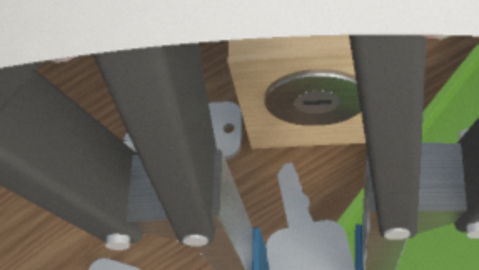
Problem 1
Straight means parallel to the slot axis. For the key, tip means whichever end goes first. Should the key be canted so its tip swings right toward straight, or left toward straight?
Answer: Right
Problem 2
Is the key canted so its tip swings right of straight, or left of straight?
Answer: Left
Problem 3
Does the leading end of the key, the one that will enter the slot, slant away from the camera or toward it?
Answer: away
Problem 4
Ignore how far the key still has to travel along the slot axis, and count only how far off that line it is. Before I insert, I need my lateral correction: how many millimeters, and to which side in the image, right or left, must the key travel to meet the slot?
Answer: 8.7 mm, right
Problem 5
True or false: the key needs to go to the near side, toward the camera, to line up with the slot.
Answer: True
